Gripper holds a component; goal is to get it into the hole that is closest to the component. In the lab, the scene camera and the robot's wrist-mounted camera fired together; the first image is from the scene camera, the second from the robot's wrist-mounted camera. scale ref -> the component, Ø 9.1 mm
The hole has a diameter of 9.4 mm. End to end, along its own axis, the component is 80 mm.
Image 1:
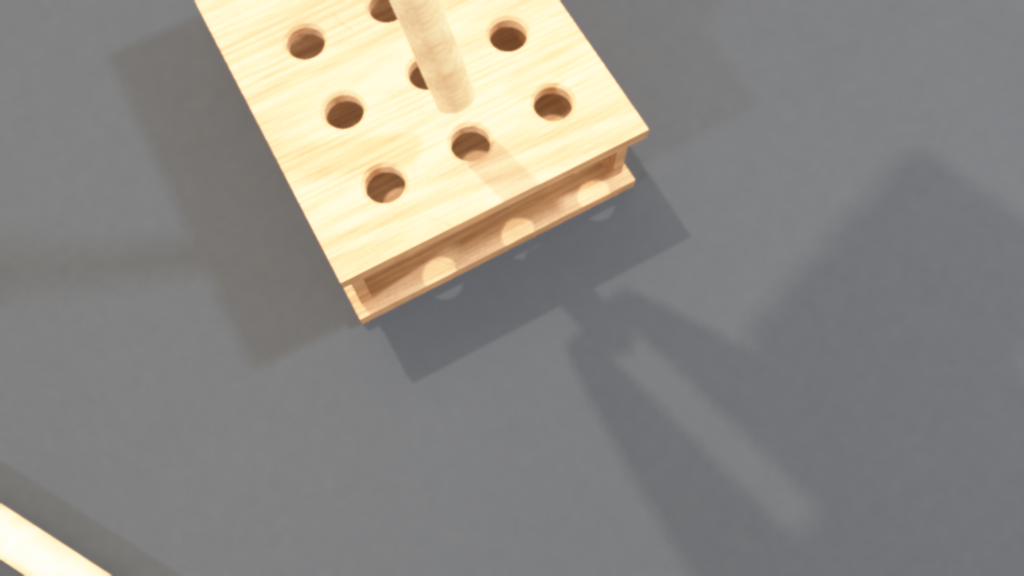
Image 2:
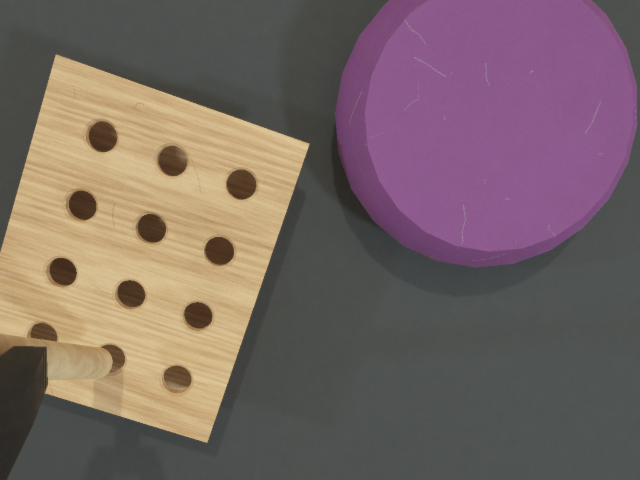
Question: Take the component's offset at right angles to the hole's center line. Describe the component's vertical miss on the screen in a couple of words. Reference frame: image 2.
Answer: Too far up
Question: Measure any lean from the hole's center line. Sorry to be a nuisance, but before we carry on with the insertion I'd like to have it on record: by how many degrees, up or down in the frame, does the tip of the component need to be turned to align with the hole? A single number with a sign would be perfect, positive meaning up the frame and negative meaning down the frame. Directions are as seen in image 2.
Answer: +20.8°
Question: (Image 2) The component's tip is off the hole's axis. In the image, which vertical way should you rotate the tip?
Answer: Up
